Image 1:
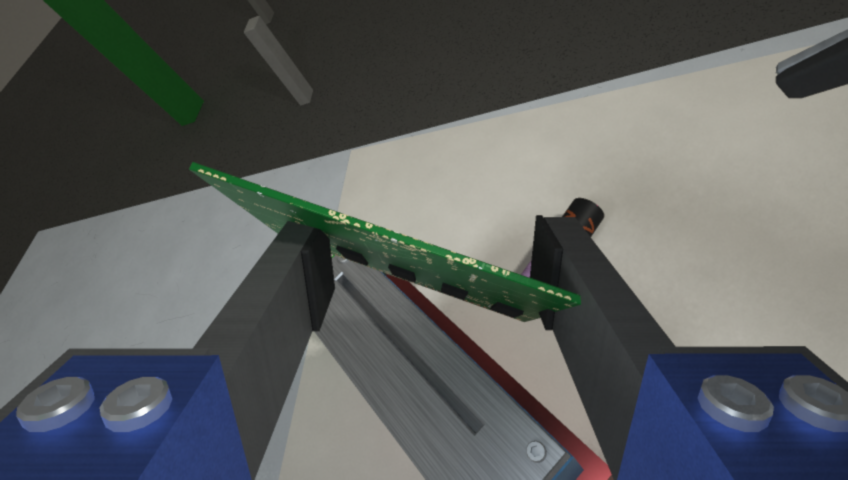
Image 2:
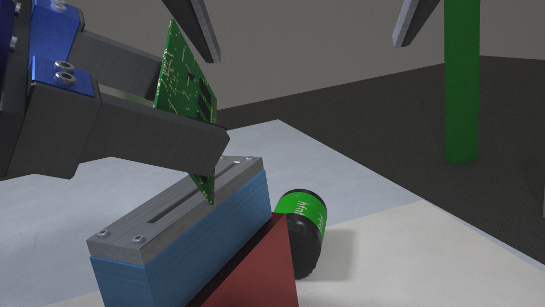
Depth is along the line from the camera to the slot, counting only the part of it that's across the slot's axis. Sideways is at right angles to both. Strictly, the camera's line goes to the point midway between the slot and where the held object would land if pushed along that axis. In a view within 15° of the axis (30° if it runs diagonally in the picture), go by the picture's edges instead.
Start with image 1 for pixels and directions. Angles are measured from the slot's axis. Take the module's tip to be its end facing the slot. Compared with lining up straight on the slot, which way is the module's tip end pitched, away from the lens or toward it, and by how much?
Away from the lens, 28.1°
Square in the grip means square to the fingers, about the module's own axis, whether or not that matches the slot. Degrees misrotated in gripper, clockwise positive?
+19.9°
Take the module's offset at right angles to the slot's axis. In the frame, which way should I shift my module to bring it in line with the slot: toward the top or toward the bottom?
bottom
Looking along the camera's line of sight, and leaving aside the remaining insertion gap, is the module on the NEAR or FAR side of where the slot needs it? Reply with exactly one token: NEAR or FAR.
NEAR
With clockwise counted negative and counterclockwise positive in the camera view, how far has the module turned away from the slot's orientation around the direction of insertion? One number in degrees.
+24.9°
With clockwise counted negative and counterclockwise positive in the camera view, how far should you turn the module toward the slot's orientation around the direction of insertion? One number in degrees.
-24.9°
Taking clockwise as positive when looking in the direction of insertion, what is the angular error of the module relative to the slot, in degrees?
-24.9°
